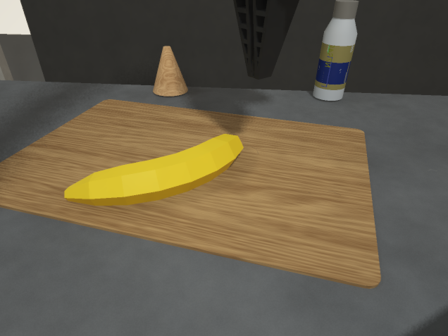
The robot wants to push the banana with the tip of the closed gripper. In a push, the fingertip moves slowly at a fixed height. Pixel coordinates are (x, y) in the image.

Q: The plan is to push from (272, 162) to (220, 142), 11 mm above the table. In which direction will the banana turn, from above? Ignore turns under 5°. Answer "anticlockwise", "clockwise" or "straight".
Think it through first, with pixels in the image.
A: In the image, it goes mostly left.
The center of mass is at (176, 169).
The push's line passes above the center of mass.
Pushing left, above the center of mass, turns it counterclockwise.
Answer: anticlockwise
